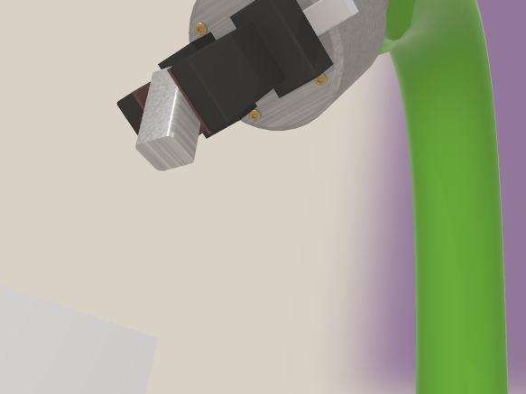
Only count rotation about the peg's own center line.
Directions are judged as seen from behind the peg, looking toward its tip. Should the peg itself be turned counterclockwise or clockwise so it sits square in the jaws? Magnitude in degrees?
clockwise, 14°
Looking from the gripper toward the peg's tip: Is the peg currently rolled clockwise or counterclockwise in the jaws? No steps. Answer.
counterclockwise
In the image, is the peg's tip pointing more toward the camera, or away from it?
toward
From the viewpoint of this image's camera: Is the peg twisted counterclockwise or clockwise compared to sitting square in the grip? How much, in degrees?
clockwise, 14°
